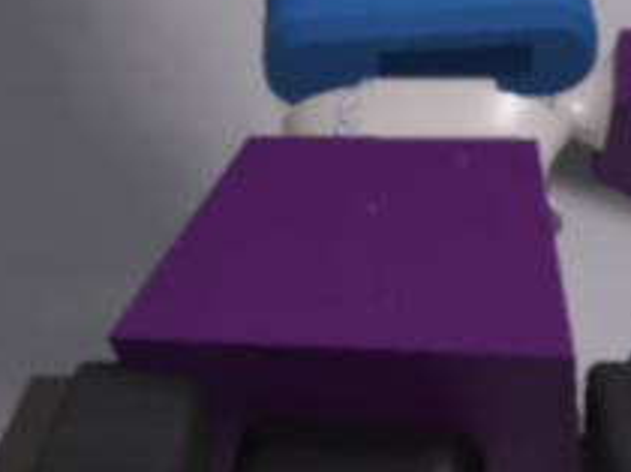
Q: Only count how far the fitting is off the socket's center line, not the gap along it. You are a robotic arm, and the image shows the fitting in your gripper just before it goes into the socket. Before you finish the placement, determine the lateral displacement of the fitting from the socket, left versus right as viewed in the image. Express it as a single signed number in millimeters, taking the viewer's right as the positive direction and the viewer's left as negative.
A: -3 mm
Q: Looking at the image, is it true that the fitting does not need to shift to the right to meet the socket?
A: No
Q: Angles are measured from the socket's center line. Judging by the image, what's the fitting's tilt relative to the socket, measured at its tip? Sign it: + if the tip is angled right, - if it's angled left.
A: 11°
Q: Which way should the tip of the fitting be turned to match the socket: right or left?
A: Left
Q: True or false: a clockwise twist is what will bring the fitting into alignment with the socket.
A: True
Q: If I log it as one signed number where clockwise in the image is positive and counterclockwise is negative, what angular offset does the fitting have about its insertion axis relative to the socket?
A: -5°
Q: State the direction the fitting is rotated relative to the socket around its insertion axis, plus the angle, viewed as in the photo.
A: counterclockwise, 5°
